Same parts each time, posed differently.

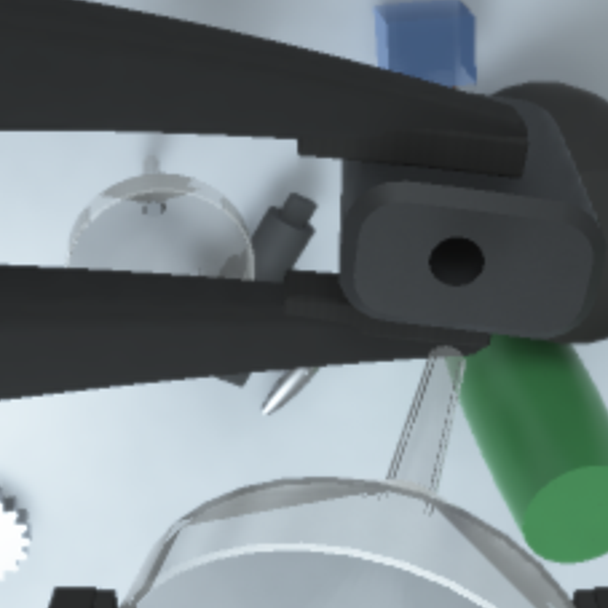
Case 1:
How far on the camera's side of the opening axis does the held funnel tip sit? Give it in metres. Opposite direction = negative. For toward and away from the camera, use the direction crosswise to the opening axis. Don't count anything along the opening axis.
-0.0103
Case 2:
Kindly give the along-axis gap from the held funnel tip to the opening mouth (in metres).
0.0122 m

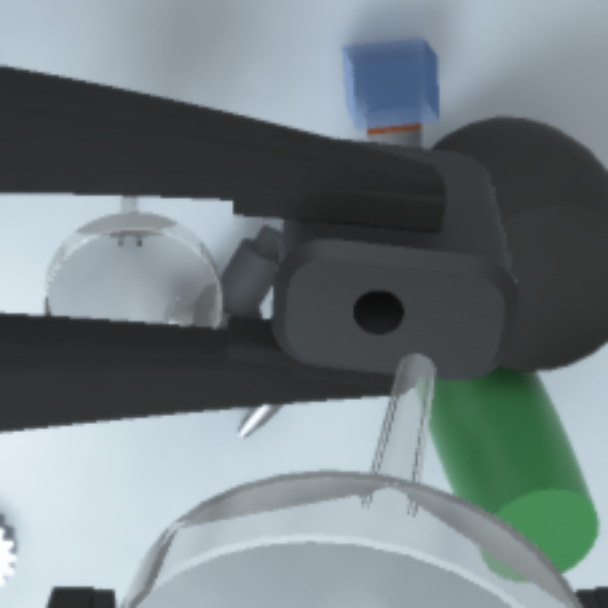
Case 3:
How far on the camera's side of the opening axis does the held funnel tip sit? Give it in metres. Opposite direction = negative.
+0.0014
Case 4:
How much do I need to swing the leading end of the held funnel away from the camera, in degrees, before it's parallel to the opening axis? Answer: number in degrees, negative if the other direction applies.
-2
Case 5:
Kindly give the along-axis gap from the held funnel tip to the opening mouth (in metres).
0.0217 m

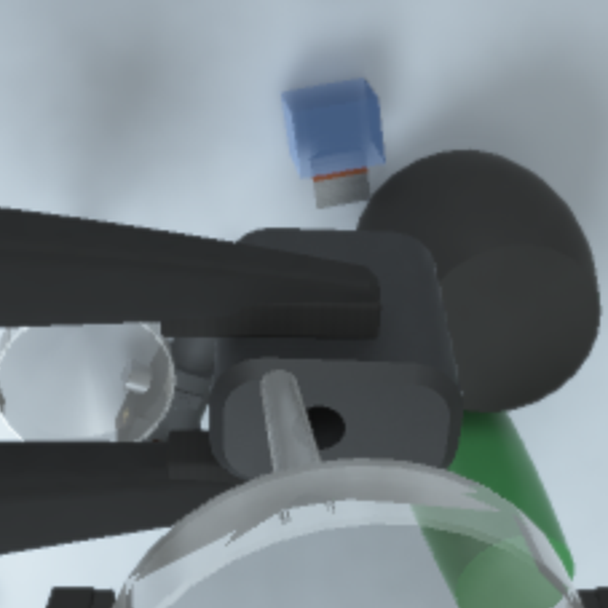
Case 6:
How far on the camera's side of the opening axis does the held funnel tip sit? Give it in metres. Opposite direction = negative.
+0.0110
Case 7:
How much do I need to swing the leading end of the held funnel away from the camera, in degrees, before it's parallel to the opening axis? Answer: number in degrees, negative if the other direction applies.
-5
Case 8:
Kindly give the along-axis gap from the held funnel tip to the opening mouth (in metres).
0.0052 m

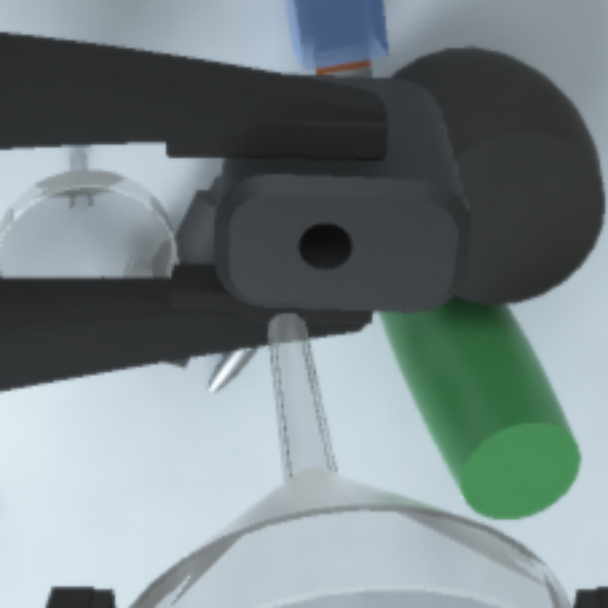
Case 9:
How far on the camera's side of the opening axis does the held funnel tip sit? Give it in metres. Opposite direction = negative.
-0.0033
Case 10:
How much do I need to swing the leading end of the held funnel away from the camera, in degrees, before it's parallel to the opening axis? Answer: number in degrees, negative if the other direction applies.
+4
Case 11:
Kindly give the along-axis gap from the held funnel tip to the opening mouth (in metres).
0.0200 m

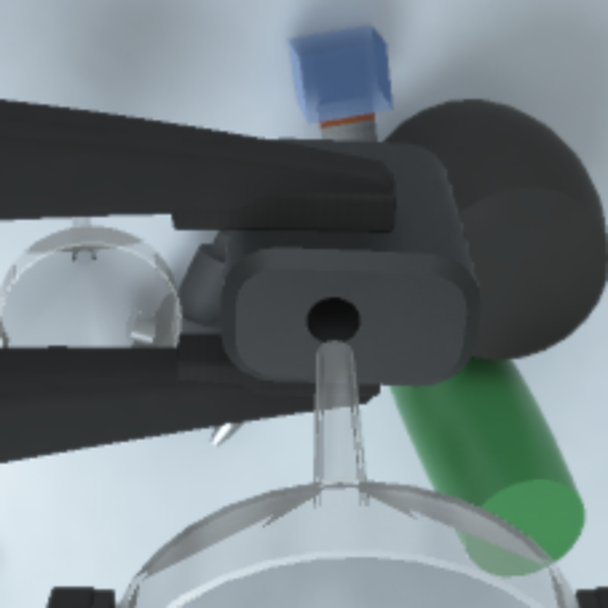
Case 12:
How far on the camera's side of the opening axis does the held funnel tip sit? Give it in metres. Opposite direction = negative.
0.0000
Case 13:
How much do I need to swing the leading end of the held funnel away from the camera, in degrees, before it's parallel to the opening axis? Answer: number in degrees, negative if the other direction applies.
0
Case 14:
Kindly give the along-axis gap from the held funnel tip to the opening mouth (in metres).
0.0111 m
